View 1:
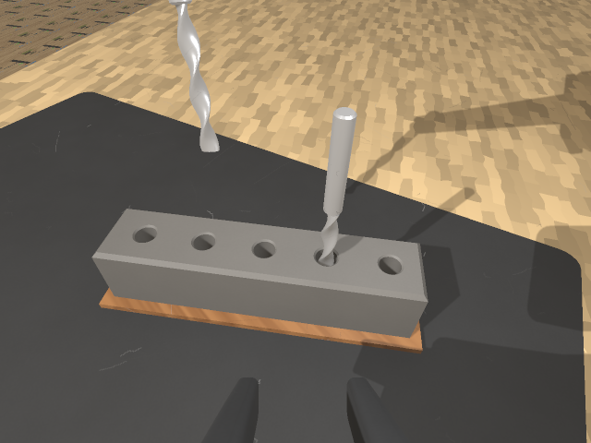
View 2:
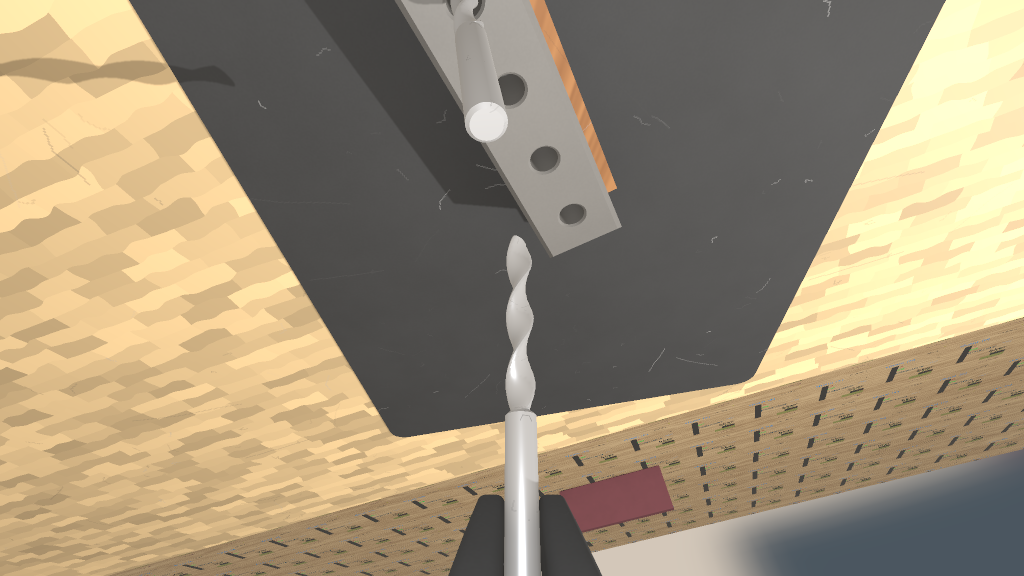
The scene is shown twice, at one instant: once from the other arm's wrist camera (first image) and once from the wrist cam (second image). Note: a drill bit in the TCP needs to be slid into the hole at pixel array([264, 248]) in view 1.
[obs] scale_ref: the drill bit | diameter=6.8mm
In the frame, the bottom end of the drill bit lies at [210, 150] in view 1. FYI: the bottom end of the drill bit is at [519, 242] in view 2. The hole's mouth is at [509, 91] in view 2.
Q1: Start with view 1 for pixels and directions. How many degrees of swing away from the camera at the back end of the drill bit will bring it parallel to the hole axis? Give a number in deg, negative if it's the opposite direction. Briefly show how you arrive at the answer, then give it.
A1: If it were straight, the drill bit would be seen about 57° from end-on
It's seen about 70° from end-on
Its back end leans 70 - 57 = 13° away from the camera, so its leading end points toward the camera
Final answer: -13
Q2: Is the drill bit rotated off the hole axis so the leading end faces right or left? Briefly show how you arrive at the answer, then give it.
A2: Leading end at [210, 150]
30 mm back along its center line: [193, 63]
If it were straight, that would be at [196, 68]
The difference has a component of 4.5 px left
At about 3.21 px/mm, that's 4.5 / 3.21 = 1.4 mm
Its back end leans asin(1.4 / 30) = 3° that way, so its leading end points right
Final answer: right
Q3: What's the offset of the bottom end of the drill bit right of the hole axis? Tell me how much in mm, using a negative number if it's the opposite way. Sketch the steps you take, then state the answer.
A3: Leading end at [210, 150], hole at [264, 248]
Gap along the axis ≈ 36.9 mm
Pushed straight in, it lands at [222, 221]
Its miss has a component of 38.4 px left
Scale that way ≈ 2.36 px/mm
Offset = 38.4 / 2.36 = 16.3 mm
Final answer: -16.3
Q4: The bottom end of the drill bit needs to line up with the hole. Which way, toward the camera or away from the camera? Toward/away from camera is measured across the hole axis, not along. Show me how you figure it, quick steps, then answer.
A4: View 1: leading end at [210, 150], hole at [264, 248]
View 2: leading end at [519, 242], hole at [509, 91]
Let g be the gap along the axis, d the offset away from view 1's camera, and s the offset to the right in view 1
s ≈ -16.3 mm
In view 1 it looks 37.5 mm out along the axis: 0.66 g + 0.75 d + 0.06 s = 37.5
In view 2 it looks -8.5 mm across the axis (right is positive): -0.87 d - 0.49 s = -8.5
Solving: g = 36.8 mm, d = 19.0 mm
Final answer: toward
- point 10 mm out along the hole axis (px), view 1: [263, 231]
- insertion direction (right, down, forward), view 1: [-0.02, 0.71, 0.70]
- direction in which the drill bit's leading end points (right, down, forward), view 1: [0.06, 0.84, 0.54]
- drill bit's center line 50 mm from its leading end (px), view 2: [520, 429]
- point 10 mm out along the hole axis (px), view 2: [513, 107]
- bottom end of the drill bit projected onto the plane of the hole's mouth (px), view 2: [503, 168]
